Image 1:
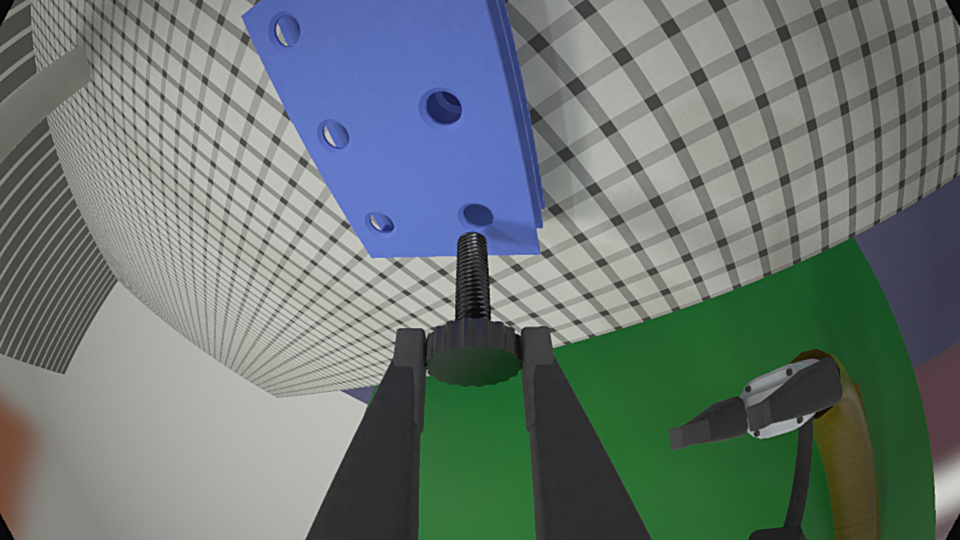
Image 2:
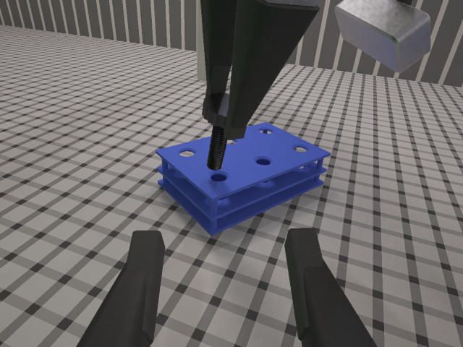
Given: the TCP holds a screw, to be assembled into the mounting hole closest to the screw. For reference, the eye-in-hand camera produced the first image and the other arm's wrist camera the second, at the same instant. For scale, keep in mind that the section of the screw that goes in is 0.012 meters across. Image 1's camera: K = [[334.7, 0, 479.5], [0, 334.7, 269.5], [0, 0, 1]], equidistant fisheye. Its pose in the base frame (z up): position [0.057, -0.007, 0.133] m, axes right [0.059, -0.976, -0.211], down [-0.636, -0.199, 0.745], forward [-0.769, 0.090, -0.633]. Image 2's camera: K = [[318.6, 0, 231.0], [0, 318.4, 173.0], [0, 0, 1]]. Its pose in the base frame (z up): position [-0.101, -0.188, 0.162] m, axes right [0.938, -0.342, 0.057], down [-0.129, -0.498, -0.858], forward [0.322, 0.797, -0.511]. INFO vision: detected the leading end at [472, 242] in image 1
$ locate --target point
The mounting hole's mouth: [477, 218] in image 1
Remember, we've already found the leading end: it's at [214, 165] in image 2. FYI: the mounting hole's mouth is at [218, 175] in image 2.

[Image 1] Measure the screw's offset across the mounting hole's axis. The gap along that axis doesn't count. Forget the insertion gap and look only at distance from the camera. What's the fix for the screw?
Move it toward the camera.

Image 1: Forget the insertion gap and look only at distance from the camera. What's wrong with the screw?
Too far from the camera.

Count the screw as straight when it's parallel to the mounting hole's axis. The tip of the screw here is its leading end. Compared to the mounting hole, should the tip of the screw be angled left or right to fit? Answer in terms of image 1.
Right.

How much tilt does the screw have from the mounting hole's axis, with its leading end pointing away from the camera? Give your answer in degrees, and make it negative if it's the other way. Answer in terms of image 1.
+5

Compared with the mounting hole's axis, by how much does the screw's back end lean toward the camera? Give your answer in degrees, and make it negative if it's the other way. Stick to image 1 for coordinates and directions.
+5
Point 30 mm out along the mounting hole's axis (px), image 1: [458, 275]
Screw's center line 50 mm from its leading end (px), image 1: [473, 359]
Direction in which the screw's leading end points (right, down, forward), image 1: [-0.02, -0.74, 0.67]
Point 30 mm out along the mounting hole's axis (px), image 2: [220, 140]
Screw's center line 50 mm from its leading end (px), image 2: [224, 108]
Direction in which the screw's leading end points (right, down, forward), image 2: [-0.17, 0.72, 0.67]
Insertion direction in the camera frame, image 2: [-0.06, 0.86, 0.51]
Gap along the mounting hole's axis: 10 mm
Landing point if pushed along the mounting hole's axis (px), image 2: [213, 176]
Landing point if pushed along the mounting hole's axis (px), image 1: [477, 225]

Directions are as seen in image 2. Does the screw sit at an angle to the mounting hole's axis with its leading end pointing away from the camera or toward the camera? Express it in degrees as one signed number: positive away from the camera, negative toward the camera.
+12

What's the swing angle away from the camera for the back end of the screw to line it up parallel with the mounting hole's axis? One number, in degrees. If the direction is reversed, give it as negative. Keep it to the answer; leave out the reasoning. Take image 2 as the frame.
+12
